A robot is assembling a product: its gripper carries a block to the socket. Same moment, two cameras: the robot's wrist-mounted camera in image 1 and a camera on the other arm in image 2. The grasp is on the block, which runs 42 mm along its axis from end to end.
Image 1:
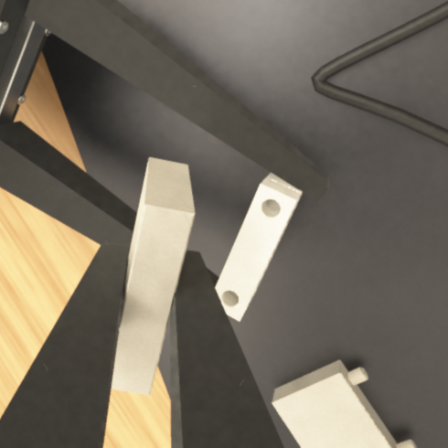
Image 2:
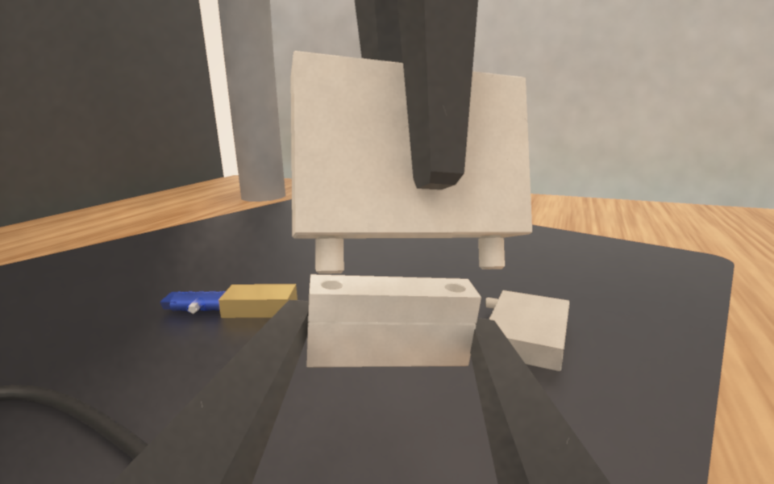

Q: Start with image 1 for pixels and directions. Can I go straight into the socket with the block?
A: Not yet. Swing the block's back end 24° left and 5° up in the image, pivoting on its leading end. Twist it 7° clockwise, as seen from its back end. Move the block 27 mm right and 12 mm down in the image. Then slide it straight in.
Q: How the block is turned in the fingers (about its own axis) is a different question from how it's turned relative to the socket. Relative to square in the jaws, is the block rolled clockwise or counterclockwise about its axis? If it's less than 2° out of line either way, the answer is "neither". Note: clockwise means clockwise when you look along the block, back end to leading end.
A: Clockwise
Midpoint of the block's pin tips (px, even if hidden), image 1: (151, 228)
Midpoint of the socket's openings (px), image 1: (249, 255)
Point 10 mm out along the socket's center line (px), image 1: (241, 267)
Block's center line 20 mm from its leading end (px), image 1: (150, 259)
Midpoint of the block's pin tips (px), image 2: (415, 271)
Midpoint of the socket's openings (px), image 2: (394, 285)
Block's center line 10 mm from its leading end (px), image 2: (414, 224)
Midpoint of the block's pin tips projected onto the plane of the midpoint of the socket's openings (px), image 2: (406, 343)
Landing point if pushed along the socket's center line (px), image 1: (173, 211)
